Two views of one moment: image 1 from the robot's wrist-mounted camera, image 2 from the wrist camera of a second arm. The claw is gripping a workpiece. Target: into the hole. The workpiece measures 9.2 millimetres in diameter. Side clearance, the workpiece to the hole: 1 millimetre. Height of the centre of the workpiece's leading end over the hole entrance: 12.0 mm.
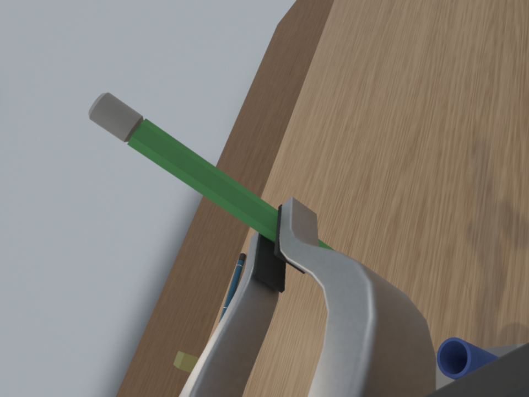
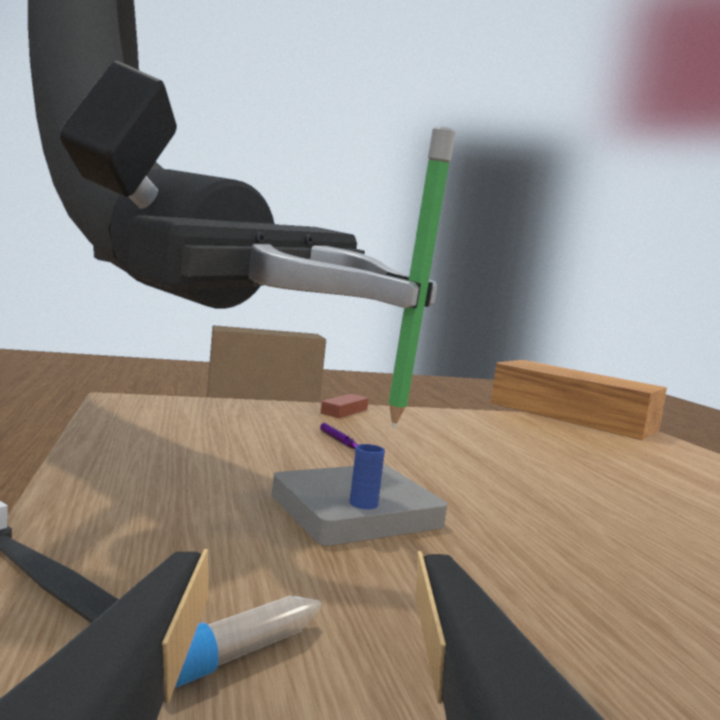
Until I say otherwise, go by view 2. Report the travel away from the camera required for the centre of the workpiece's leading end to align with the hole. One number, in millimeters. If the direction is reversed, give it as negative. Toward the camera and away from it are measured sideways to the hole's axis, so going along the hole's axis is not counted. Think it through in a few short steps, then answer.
View 2: leading end at (393, 428), hole at (370, 448)
View 1: leading end at (415, 322), hole at (453, 357)
Let g be the gap along the axis, d the offset away from view 2's camera, and s the offset to the right in view 2
s ≈ 9.3 mm
In view 2 it looks 10.1 mm out along the axis: 0.96 g + 0.29 d - 0.01 s = 10.1
In view 1 it looks -5.8 mm across the axis (down is positive): 0.99 d - 0.15 s = -5.8
Solving: g = 12.0 mm, d = -4.4 mm
Final answer: 4.4

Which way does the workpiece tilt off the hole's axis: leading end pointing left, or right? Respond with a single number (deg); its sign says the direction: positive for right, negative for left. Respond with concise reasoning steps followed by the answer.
Leading end at (393, 428)
50 mm back along its center line: (411, 320)
If it were straight, that would be at (407, 317)
The difference has a component of 4.4 px right
At about 2.32 px/mm, that's 4.4 / 2.32 = 1.9 mm
Its back end leans asin(1.9 / 50) = 2° that way, so its leading end points left
Final answer: -2

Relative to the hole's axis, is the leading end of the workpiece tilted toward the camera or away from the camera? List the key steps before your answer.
If it were straight, the workpiece would be seen about 76° from end-on
It's seen about 68° from end-on
Its back end leans 76 - 68 = 8° toward the camera, so its leading end points away from the camera
Final answer: Away
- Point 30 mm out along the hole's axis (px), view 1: (388, 327)
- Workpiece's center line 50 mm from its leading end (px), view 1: (310, 249)
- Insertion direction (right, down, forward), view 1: [0.85, 0.44, 0.30]
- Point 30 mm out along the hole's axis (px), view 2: (378, 384)
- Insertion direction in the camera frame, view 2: [-0.11, 0.98, 0.13]
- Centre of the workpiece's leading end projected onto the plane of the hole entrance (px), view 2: (390, 453)
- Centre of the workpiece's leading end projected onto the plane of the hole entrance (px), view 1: (439, 333)

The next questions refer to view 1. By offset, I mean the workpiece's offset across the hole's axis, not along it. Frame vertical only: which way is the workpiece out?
Toward the top

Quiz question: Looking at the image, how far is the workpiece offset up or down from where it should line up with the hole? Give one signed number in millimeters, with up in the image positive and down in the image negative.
+5.5 mm

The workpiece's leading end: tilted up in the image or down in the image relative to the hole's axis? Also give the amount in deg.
Down, 8 degrees

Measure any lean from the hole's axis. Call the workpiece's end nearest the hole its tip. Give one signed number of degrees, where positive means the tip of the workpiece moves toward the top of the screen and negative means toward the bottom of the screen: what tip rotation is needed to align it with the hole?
8
